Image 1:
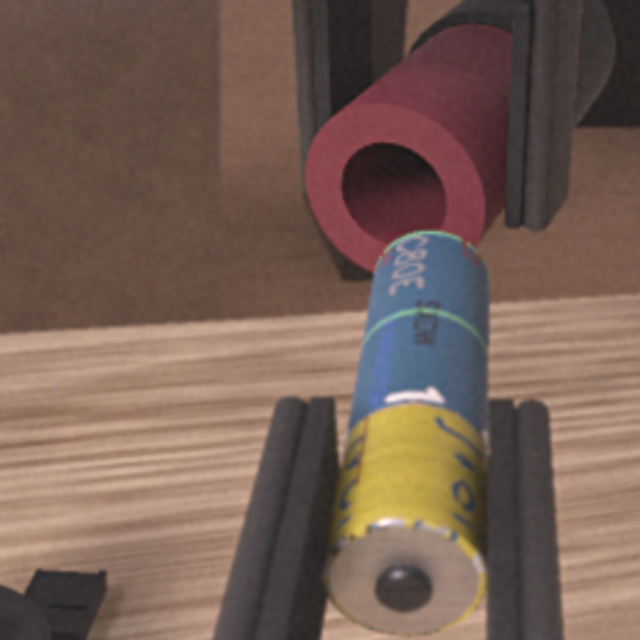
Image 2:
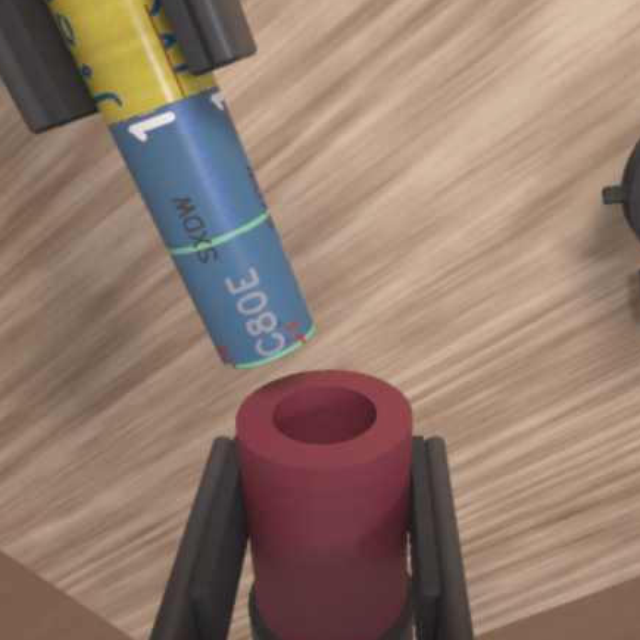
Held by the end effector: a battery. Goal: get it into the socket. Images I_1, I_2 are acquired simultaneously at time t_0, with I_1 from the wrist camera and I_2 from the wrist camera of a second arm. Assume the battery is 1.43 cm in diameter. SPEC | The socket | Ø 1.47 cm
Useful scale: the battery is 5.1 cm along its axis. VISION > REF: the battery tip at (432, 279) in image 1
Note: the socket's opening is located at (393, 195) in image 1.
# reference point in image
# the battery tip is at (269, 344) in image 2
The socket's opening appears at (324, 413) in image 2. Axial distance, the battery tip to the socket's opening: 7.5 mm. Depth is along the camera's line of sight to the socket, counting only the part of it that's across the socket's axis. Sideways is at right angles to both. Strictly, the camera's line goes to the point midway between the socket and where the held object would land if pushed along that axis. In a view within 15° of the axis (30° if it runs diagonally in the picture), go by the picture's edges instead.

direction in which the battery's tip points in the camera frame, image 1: [-0.02, -0.54, 0.84]
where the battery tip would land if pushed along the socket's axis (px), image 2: (273, 388)
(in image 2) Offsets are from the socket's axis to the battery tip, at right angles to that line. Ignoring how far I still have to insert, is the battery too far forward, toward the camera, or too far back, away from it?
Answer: It's too far back.
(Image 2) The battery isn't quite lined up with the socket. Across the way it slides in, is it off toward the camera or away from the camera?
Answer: away
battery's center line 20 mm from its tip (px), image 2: (211, 213)
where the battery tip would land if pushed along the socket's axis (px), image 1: (452, 252)
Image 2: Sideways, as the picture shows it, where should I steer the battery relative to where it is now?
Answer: Further right
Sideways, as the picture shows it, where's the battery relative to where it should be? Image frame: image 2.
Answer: Too far left
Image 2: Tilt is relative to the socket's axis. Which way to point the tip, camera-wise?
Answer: Away from the camera.
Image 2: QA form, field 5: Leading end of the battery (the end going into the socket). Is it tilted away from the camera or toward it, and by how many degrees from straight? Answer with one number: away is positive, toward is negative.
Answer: -4°
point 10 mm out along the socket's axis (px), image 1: (361, 229)
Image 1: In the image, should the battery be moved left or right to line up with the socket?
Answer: Left
